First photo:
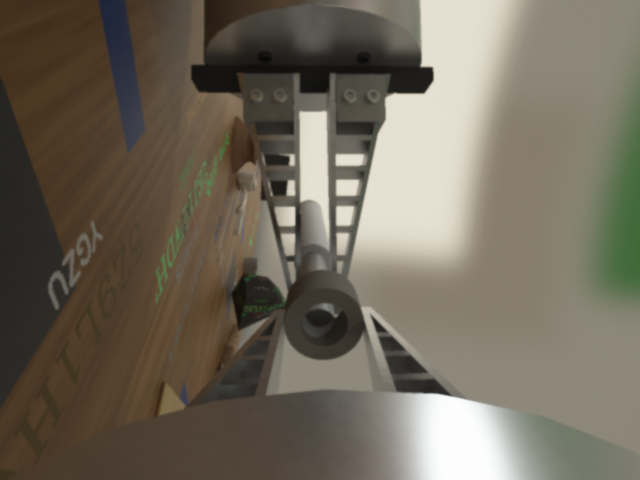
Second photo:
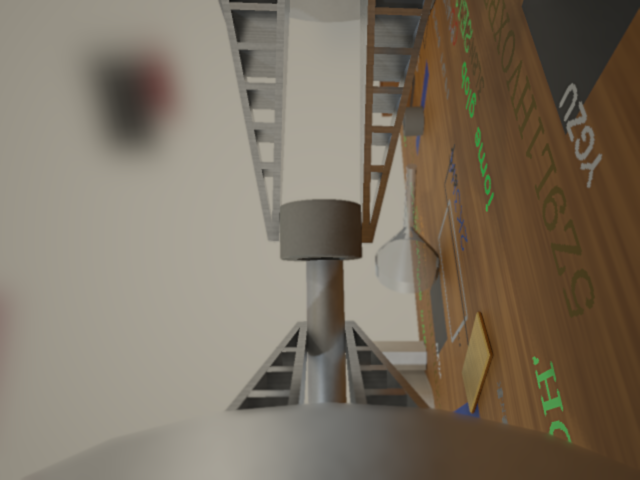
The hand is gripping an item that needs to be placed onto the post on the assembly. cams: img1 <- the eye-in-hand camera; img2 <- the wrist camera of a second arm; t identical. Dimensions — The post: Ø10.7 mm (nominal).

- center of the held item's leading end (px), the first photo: [321, 302]
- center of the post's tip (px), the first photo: [318, 324]
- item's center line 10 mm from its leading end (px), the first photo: [323, 318]
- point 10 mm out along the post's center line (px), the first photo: [320, 341]
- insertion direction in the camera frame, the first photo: [-0.05, -0.29, 0.96]
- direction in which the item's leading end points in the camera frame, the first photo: [-0.05, -0.29, 0.96]
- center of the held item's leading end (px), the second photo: [321, 259]
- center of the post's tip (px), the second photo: [324, 261]
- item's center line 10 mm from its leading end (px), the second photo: [320, 222]
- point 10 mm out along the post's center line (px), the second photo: [324, 226]
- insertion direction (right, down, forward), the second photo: [0.02, 0.99, -0.11]
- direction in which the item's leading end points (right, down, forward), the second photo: [0.02, 0.99, -0.11]
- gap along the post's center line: 0.1 mm
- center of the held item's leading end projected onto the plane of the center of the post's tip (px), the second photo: [321, 259]
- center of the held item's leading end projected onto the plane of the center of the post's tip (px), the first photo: [321, 302]
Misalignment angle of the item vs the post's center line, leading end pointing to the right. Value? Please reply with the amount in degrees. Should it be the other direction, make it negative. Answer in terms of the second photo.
0
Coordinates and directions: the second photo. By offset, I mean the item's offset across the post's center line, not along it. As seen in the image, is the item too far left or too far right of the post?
Too far left
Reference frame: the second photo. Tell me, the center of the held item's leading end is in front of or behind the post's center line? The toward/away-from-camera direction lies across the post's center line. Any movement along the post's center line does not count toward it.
in front
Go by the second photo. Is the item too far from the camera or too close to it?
Too close to the camera, by 7.4 mm.
